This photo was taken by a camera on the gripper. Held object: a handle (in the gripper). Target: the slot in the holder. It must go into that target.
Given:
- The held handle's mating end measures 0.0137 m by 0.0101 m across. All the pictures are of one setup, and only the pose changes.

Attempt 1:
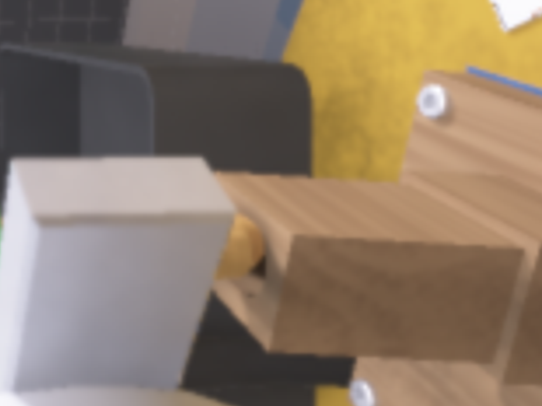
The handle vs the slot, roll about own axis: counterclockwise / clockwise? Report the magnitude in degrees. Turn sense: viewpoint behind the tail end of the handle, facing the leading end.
clockwise, 0.6°
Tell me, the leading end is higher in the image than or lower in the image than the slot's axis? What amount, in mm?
higher, 3 mm
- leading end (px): (248,237)

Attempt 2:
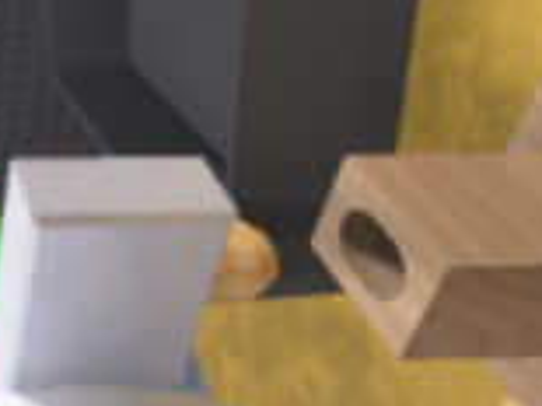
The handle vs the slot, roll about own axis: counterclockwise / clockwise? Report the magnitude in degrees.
0.0°
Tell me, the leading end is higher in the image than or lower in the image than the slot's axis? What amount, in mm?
0 mm
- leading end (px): (263,255)

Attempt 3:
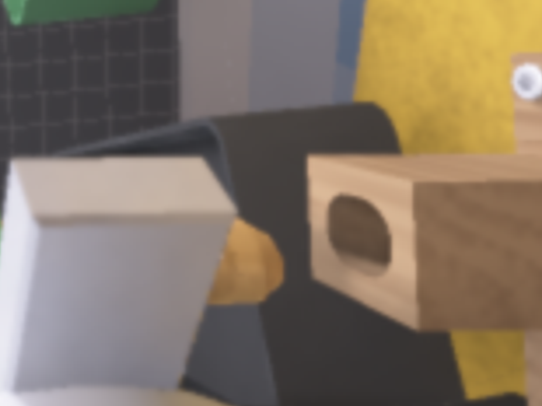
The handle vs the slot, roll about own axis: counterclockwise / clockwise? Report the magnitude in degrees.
clockwise, 31.4°
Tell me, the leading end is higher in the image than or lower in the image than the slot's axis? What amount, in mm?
lower, 4 mm
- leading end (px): (269,259)

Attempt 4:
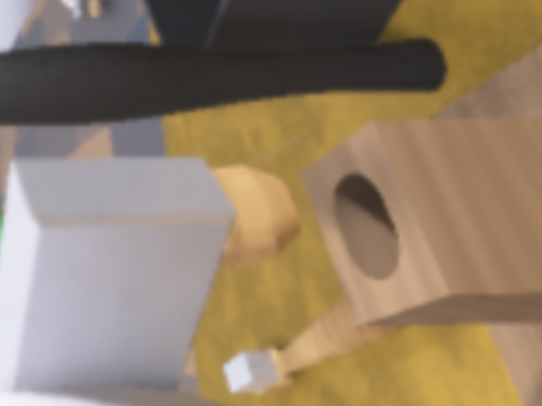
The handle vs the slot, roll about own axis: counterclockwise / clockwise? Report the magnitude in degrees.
counterclockwise, 0.2°
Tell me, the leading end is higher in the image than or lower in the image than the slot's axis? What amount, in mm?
higher, 3 mm
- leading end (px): (287,206)

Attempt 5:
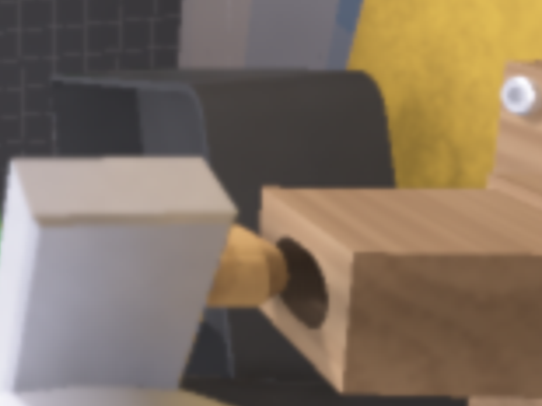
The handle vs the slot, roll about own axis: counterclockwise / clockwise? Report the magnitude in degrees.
clockwise, 2.6°
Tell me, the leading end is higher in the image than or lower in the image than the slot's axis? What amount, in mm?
higher, 2 mm
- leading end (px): (273,265)

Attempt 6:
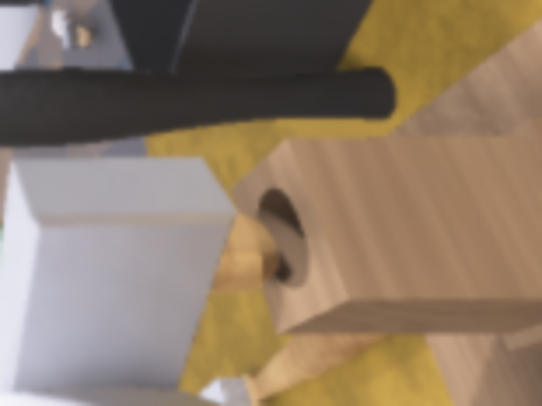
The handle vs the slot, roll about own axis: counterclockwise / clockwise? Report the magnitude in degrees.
counterclockwise, 25.6°
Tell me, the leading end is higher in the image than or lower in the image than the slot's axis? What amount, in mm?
lower, 1 mm
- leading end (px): (264,247)

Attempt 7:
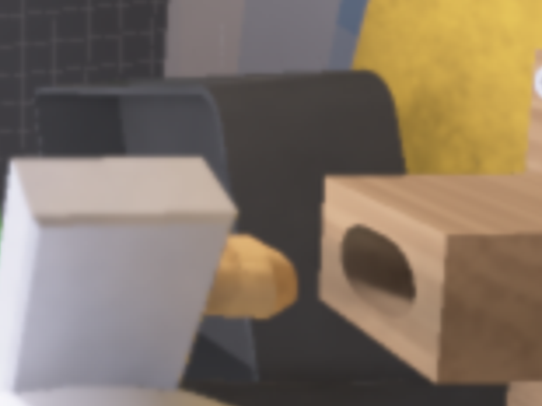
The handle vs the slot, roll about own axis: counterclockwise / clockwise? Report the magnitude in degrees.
clockwise, 0.9°
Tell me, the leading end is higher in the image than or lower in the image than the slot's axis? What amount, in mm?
lower, 1 mm
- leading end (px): (284,277)
